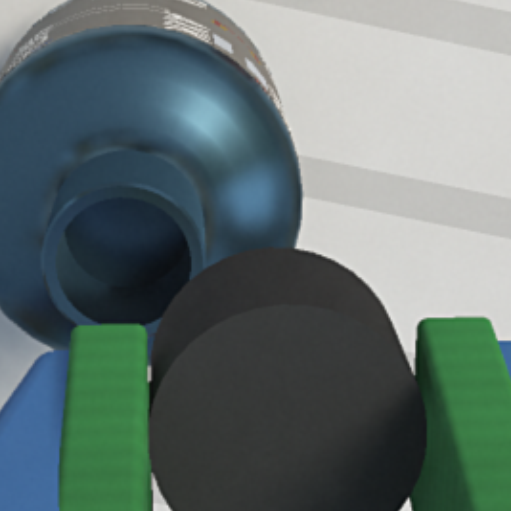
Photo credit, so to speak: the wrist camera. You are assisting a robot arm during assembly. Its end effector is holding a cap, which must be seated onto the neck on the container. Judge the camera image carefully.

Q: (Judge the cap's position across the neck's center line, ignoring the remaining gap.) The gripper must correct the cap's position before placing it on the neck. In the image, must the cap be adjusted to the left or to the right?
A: To the left
